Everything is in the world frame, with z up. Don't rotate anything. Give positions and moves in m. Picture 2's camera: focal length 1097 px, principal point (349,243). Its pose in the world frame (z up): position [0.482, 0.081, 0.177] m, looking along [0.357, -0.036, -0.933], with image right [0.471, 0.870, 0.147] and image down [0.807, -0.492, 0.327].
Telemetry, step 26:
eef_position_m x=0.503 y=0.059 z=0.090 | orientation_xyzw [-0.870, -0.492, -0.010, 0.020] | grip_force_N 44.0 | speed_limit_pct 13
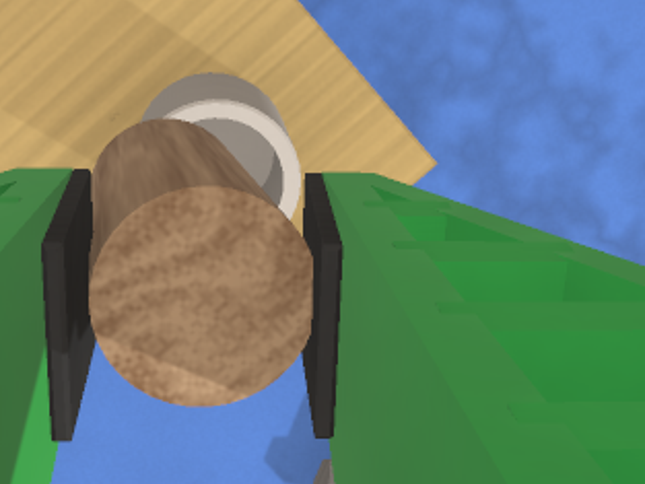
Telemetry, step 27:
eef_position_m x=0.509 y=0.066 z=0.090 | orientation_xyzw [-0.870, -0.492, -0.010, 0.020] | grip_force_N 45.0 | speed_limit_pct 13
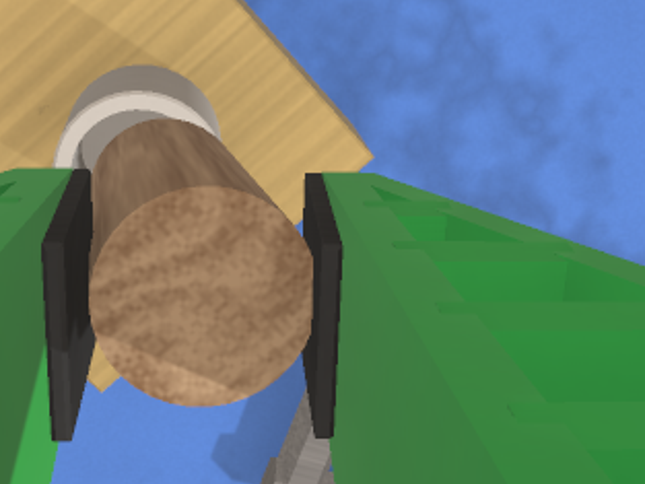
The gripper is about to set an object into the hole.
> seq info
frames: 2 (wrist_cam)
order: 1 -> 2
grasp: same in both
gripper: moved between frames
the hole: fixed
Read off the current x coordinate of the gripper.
0.509 m
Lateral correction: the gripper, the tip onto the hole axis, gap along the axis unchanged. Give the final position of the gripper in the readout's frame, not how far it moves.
x=0.509 y=0.062 z=0.090
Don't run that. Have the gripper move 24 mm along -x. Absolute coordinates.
x=0.485 y=0.066 z=0.090
